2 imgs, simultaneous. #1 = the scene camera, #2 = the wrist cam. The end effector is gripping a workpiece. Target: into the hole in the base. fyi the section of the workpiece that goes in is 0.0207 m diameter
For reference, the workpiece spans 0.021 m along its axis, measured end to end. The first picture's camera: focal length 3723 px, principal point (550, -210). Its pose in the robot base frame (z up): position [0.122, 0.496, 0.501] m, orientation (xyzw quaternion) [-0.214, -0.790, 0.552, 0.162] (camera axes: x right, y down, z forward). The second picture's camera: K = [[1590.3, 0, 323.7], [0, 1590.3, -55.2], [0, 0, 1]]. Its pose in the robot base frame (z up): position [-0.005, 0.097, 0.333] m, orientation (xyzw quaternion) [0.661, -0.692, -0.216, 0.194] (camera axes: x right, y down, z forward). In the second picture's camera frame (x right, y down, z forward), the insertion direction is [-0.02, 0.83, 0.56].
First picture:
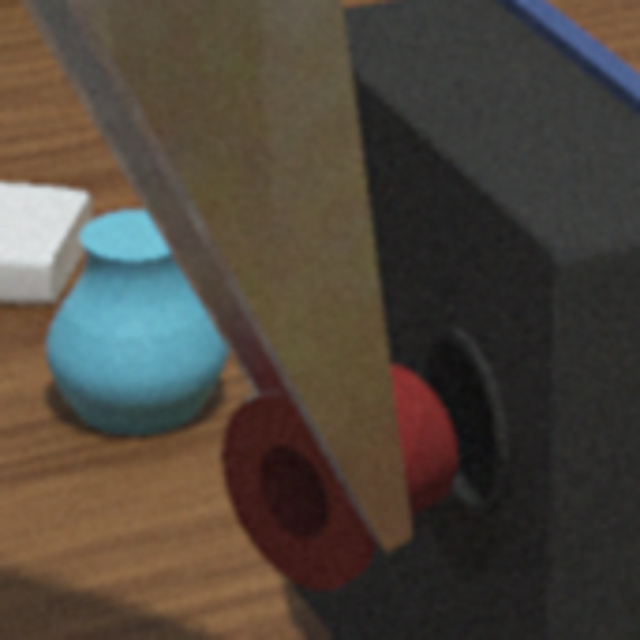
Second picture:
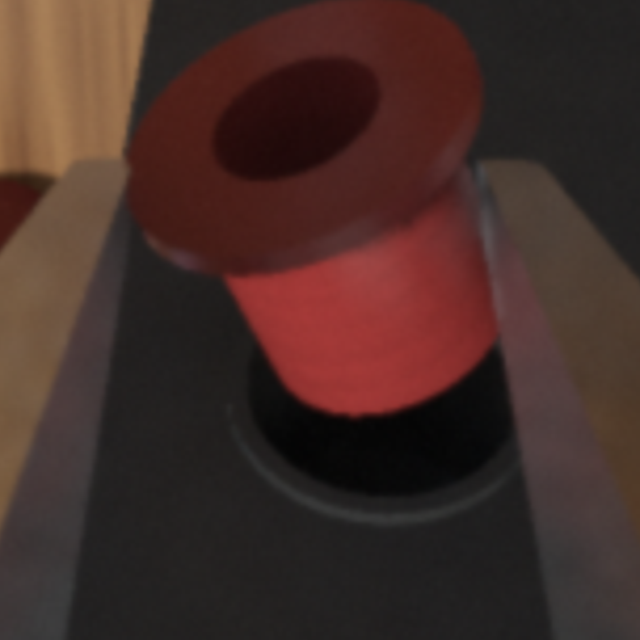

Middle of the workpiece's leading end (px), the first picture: (402, 434)
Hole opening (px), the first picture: (459, 421)
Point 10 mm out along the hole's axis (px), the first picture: (395, 436)
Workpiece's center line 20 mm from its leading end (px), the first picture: (300, 488)
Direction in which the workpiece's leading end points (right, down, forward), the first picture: [0.66, -0.25, 0.71]
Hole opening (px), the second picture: (383, 381)
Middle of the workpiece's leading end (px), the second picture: (389, 309)
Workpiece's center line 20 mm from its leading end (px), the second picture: (302, 130)
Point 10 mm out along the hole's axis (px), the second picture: (388, 297)
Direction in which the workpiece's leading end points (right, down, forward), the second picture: [0.35, 0.79, 0.51]
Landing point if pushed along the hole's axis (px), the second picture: (385, 381)
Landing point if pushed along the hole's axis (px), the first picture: (459, 420)
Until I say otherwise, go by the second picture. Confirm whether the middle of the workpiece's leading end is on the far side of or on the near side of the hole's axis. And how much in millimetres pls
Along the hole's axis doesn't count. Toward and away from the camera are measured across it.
0.0 mm
